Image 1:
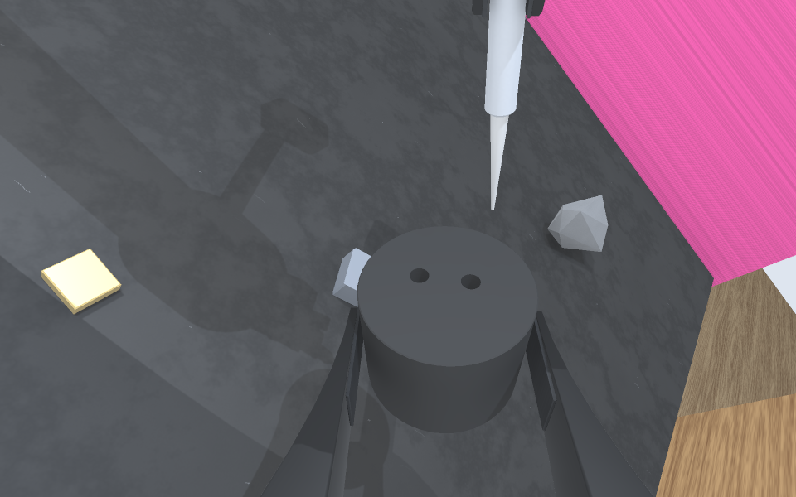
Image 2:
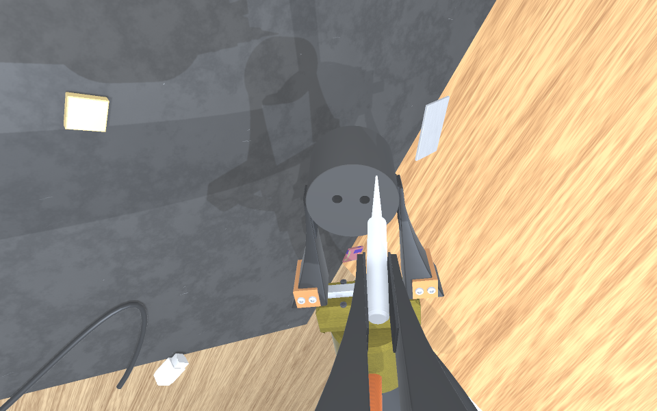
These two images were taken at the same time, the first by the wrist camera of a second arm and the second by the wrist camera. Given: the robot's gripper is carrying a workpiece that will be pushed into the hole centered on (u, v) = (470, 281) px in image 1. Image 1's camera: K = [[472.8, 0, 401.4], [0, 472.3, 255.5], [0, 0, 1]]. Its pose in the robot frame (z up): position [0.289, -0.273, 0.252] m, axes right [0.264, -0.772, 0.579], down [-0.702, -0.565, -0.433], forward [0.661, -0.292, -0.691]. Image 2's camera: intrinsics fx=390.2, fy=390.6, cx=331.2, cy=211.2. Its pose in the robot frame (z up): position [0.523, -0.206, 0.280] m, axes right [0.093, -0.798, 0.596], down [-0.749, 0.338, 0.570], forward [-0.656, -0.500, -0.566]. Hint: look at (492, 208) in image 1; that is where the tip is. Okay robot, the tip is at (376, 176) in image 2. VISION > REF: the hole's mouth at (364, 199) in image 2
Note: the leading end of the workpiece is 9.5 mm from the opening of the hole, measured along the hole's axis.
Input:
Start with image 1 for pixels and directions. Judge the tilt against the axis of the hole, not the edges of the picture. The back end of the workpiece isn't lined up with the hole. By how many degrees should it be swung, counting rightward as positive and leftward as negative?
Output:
+3°
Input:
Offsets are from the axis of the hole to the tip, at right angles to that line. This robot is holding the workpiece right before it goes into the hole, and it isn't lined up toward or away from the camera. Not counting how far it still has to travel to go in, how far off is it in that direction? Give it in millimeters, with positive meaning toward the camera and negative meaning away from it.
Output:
-24 mm
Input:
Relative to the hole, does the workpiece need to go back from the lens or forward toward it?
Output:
Forward toward the lens, 24 mm.
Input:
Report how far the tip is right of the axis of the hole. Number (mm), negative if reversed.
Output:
4
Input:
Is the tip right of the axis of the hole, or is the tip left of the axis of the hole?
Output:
right
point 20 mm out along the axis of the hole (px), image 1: (476, 233)
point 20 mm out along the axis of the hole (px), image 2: (366, 223)
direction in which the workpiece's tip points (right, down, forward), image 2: [0.08, -0.66, 0.75]
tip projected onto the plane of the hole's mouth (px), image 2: (375, 165)
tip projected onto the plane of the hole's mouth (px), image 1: (489, 230)
